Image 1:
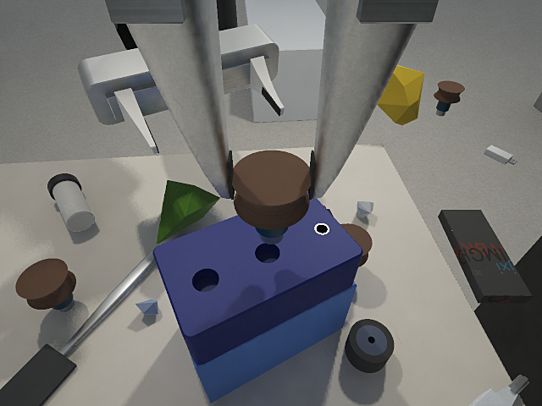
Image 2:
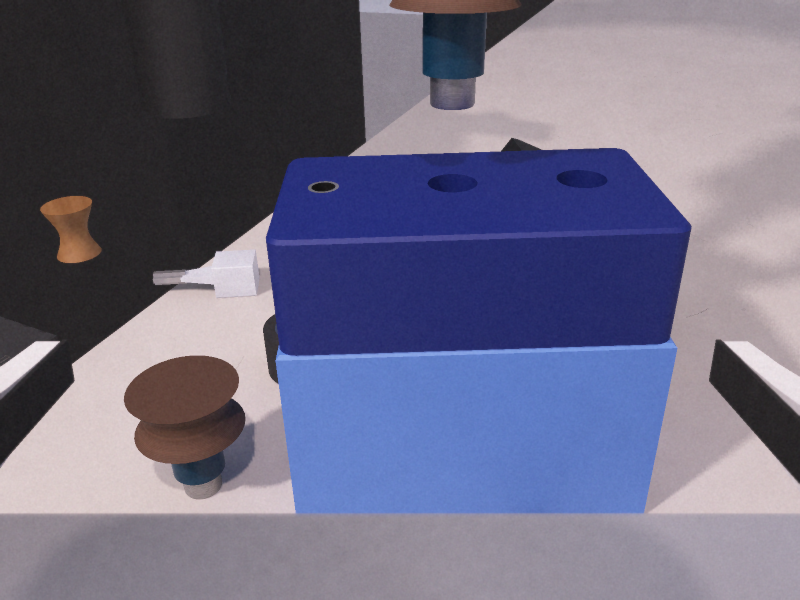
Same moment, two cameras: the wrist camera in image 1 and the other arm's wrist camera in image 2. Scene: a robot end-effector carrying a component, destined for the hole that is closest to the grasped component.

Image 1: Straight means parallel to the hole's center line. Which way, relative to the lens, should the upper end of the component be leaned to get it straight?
Away from the lens

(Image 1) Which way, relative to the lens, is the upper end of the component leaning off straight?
Toward the lens

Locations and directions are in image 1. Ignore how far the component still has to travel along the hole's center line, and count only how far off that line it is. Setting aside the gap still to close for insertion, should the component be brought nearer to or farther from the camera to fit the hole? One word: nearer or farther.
farther

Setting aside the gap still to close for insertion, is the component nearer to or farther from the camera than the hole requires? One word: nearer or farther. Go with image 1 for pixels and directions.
nearer

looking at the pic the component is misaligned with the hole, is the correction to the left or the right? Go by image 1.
to the left

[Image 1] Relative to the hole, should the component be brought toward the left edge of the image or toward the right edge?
It should be brought toward the left edge.
